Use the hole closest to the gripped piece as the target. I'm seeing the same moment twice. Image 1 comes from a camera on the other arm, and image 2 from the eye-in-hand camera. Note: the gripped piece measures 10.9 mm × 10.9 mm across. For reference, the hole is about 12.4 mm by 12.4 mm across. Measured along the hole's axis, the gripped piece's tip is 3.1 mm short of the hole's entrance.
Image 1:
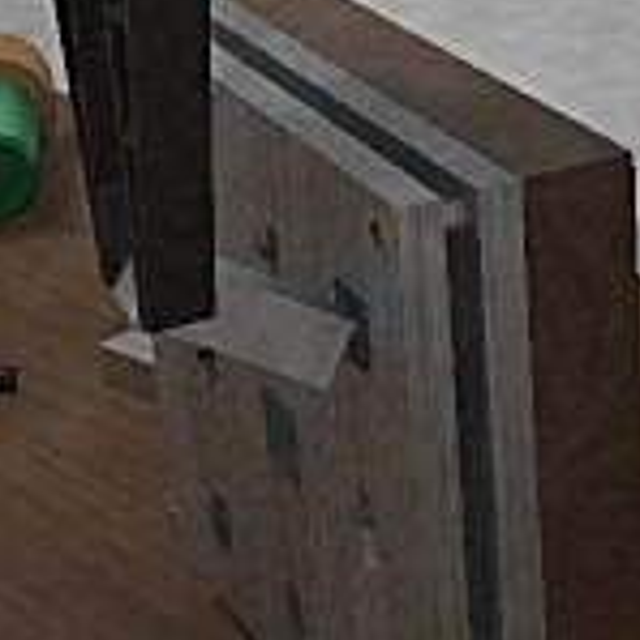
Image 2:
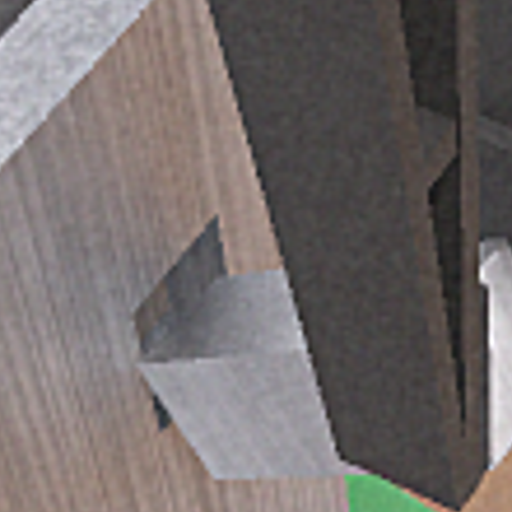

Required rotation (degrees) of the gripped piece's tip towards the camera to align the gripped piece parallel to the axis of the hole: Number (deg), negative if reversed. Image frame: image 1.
12
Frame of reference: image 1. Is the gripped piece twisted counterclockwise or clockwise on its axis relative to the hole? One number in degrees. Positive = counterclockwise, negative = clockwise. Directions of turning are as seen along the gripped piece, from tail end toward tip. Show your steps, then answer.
Across its tip, its midline runs from [314, 375] to [344, 310]
Matched to the hole, that would run from [314, 375] to [344, 310]
So it's rolled about 0°
Answer: 0
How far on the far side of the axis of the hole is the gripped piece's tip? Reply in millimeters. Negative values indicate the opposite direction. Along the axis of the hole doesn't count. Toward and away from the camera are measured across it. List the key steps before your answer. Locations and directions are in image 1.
Image 1: tip at [329, 343], hole at [352, 327]
Image 2: tip at [212, 380], hole at [188, 326]
Let g be the gap along the axis, d the offset away from image 1's camera, and s the offset downward in image 1
s ≈ 1.4 mm
In image 1 it looks 3.9 mm out along the axis: 0.93 g + 0.36 d = 3.9
In image 2 it looks 3.1 mm across the axis (down is positive): 0.98 d + 0.22 s = 3.1
Solving: g = 3.1 mm, d = 2.8 mm
Answer: 2.8
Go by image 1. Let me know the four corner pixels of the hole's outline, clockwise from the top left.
[332, 275], [367, 304], [372, 381], [338, 349]
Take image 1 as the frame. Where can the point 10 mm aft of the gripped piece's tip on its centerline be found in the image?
[274, 323]
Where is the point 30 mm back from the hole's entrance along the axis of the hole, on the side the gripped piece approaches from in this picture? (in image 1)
[166, 374]
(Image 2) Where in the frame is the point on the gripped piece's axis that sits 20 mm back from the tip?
[373, 366]
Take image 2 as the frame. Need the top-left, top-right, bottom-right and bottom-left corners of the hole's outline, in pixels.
[217, 213], [239, 337], [160, 435], [132, 314]
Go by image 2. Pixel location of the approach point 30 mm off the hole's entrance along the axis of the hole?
[506, 465]
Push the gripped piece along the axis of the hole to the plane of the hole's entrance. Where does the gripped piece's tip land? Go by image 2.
[181, 366]
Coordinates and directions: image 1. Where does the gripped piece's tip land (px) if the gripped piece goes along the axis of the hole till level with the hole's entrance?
[348, 338]
